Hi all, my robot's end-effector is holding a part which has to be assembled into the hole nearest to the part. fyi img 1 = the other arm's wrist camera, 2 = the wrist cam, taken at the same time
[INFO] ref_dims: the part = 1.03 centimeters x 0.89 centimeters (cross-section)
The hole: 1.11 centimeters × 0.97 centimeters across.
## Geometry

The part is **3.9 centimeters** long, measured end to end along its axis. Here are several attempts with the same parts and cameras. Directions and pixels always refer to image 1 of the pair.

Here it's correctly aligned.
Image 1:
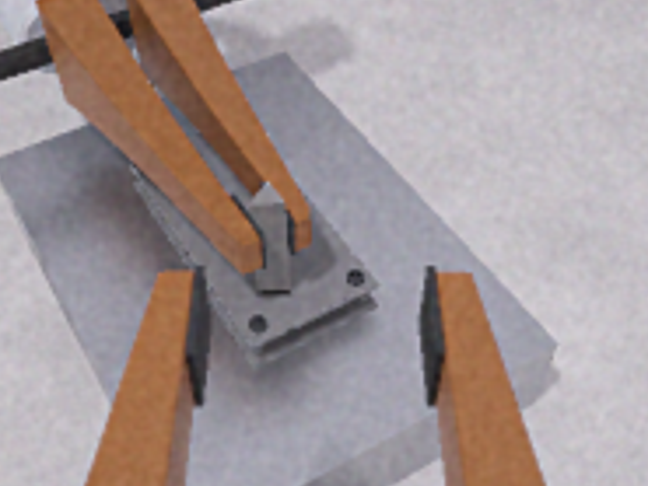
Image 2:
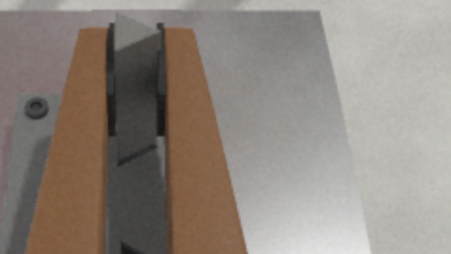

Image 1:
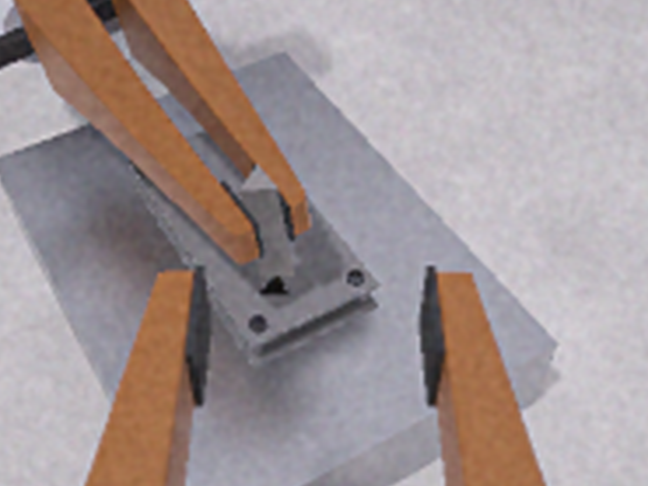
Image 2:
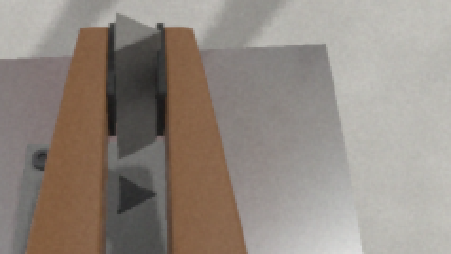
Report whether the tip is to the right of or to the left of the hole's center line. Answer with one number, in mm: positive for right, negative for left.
1.3
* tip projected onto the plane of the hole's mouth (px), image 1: [279, 300]
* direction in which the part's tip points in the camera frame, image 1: [0.09, 0.58, 0.81]

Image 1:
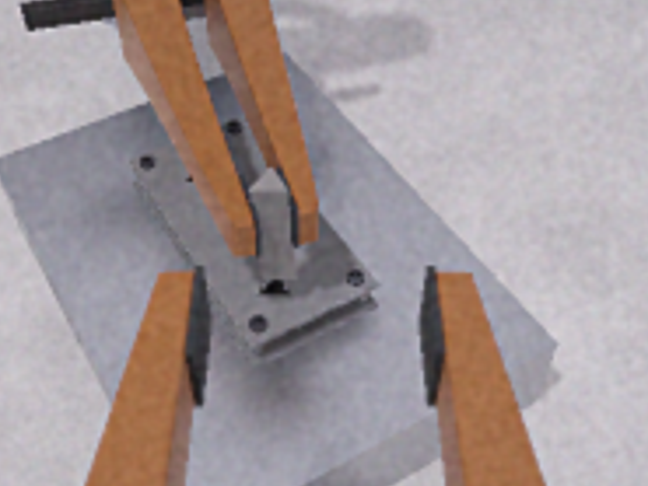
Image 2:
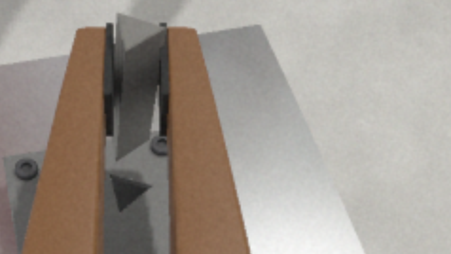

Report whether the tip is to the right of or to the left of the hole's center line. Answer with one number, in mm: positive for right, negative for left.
2.2
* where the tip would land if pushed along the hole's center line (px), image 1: [282, 298]
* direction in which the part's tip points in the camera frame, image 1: [0.04, 0.61, 0.79]
